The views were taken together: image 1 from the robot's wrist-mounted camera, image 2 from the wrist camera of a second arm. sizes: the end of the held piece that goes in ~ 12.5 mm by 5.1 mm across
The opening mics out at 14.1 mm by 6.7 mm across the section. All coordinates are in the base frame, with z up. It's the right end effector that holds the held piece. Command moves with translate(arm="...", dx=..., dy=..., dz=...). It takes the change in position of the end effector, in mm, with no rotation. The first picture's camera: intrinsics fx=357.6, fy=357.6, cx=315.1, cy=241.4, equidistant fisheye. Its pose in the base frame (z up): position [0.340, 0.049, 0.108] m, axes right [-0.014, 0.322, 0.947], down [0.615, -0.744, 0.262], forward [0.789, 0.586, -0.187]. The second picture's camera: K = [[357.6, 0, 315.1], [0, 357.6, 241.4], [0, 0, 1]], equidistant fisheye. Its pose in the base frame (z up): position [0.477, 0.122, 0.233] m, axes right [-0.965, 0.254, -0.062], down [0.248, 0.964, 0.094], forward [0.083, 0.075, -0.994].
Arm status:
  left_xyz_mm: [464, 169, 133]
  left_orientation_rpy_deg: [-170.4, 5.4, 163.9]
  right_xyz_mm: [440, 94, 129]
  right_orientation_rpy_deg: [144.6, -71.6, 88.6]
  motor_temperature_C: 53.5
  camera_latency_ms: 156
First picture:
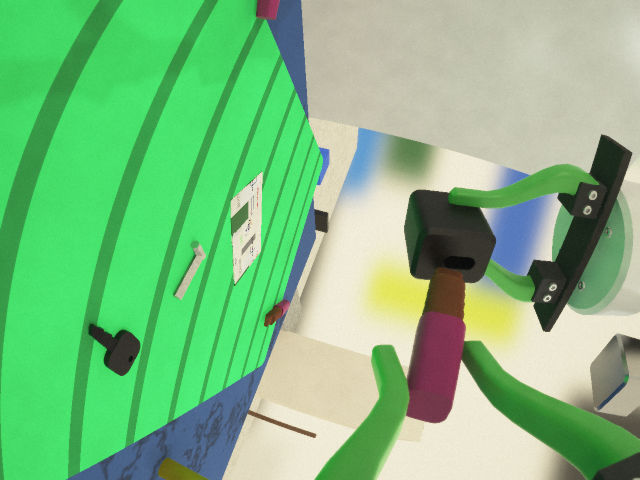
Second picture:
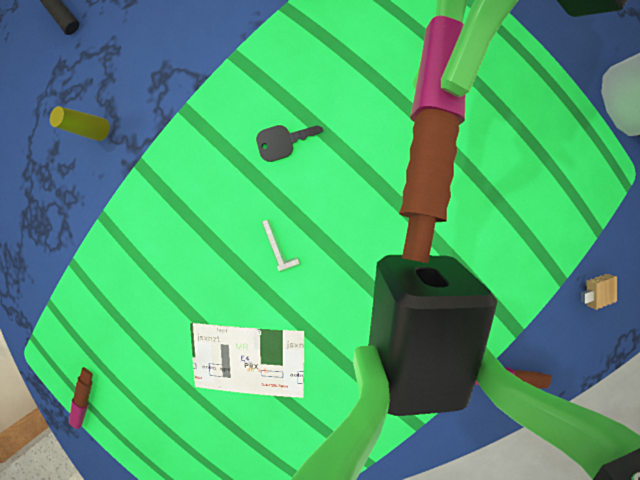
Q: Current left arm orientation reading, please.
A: [-170.4, 5.4, 163.9]
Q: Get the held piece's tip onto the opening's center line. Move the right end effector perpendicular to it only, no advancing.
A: translate(arm="right", dx=-4, dy=2, dz=4)
